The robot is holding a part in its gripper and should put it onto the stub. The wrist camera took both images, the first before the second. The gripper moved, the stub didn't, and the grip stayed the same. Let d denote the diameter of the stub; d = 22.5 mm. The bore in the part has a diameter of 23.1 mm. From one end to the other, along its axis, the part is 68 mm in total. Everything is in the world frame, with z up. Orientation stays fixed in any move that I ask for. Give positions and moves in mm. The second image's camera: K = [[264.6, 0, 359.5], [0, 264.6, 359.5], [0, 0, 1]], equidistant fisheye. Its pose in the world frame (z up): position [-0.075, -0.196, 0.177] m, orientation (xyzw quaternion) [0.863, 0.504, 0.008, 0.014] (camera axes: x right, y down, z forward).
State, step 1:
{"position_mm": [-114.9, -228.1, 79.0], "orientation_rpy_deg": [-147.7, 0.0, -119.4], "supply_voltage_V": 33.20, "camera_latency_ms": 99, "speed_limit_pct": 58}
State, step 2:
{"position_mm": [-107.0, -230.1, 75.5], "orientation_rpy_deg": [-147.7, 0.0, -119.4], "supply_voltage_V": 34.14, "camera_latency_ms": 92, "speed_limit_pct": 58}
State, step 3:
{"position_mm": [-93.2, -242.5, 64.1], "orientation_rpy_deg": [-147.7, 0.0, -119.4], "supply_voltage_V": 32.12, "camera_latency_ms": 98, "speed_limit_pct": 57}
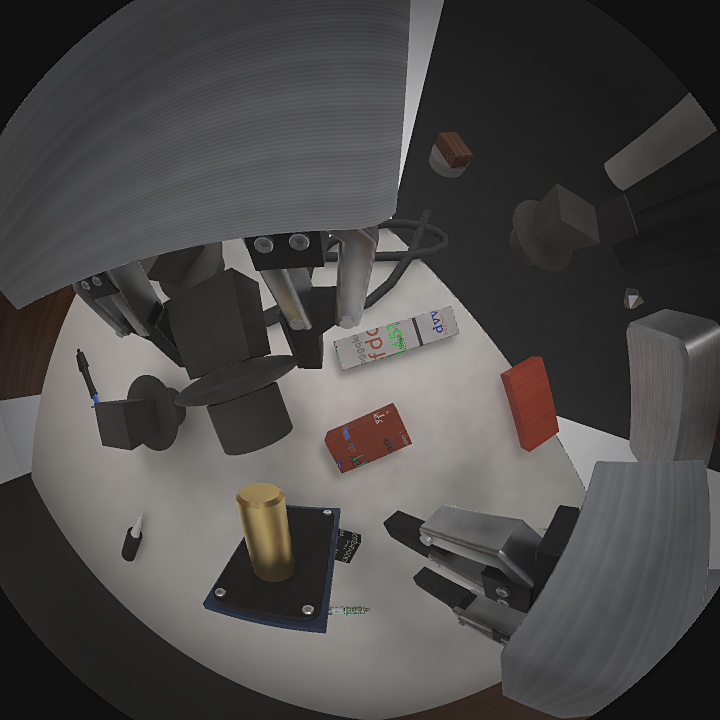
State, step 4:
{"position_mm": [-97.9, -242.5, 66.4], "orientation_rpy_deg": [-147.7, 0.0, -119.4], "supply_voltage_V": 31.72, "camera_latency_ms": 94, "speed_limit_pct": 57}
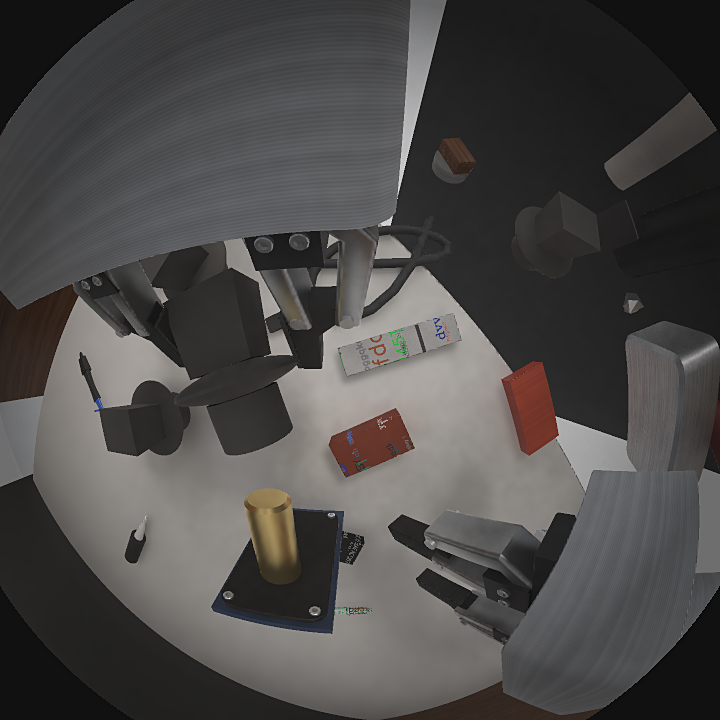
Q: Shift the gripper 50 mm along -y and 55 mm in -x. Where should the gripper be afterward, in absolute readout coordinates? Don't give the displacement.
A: [-152.9, -292.5, 66.4]
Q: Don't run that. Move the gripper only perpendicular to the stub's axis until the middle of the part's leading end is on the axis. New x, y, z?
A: [-97.2, -241.3, 68.0]
